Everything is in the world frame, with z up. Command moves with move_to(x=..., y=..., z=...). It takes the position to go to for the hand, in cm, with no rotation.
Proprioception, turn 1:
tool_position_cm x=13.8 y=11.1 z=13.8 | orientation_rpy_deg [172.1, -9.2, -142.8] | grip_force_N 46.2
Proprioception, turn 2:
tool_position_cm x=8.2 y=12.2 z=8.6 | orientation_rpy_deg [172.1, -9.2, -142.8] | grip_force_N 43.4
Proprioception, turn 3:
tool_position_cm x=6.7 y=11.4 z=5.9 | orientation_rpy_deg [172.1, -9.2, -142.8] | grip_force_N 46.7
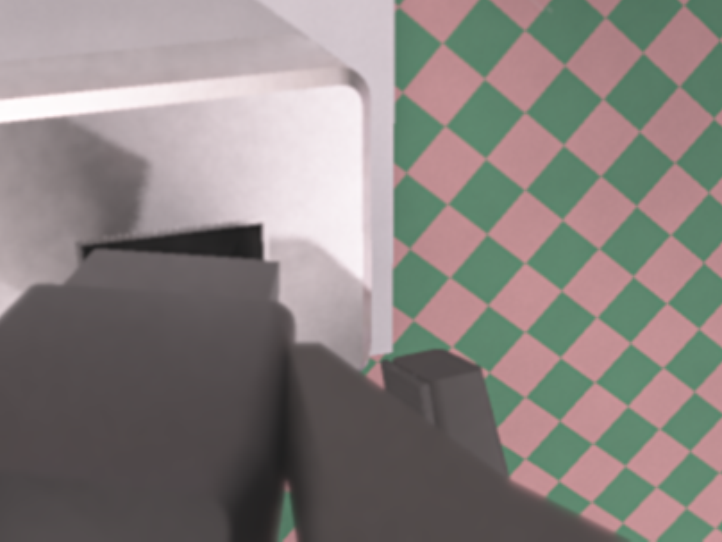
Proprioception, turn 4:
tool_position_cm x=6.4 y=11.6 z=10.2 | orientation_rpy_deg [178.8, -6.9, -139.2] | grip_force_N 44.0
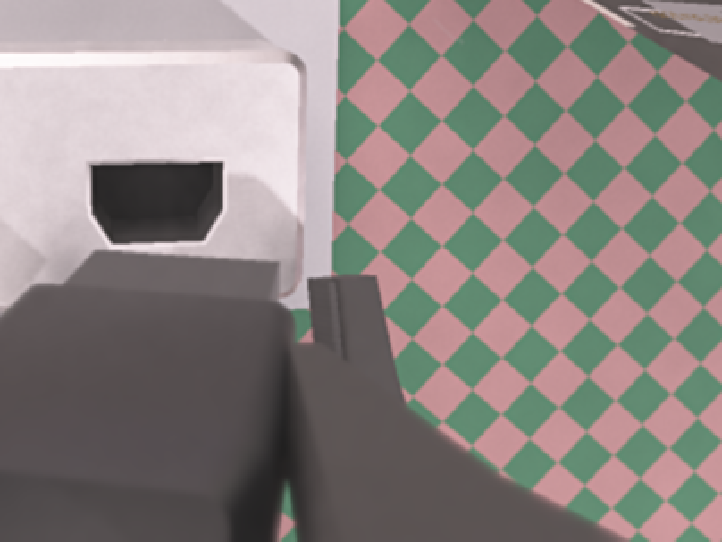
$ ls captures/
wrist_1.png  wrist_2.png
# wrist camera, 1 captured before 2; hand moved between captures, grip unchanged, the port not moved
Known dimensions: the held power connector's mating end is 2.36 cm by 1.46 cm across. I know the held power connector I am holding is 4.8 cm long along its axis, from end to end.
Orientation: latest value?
[178.8, -6.9, -139.2]

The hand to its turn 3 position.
move_to(x=6.7, y=11.4, z=5.9)
